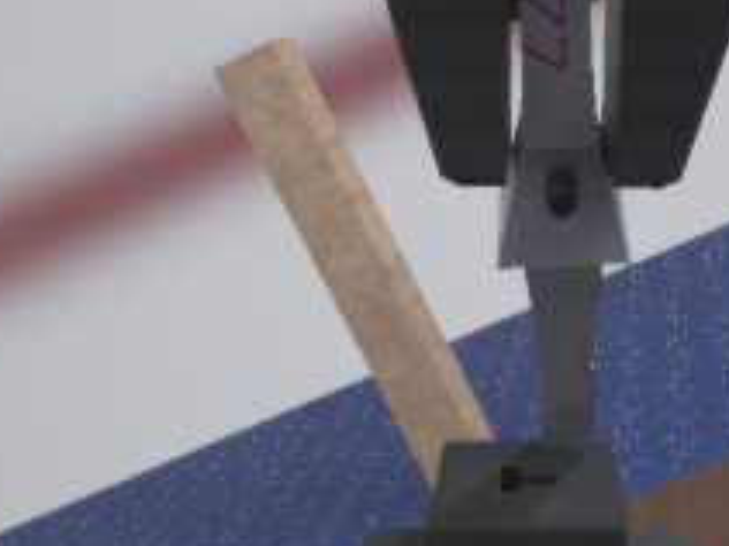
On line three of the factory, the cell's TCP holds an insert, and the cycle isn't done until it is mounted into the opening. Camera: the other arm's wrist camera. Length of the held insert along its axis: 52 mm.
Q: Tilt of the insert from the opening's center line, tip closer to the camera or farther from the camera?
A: Farther
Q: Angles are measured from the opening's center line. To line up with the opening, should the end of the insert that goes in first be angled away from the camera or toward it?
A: toward
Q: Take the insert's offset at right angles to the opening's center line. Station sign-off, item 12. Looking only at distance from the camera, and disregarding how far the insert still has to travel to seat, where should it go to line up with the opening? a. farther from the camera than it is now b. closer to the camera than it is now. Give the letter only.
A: b
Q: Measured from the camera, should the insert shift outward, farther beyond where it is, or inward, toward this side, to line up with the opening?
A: Inward
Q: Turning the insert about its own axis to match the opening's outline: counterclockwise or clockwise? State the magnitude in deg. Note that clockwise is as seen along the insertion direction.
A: Unclear from this view: probably between 16 degrees clockwise and 16 degrees counterclockwise. A closer look or another angle would help.
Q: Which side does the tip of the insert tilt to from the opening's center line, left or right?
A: Right
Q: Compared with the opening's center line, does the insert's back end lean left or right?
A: Left
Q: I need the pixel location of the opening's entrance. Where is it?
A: [527, 478]
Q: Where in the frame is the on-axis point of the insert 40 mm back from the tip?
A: [555, 28]
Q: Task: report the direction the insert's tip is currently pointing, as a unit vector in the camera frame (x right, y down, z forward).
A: [0.03, 0.85, 0.52]
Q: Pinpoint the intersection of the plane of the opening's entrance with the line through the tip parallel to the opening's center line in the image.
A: [568, 446]
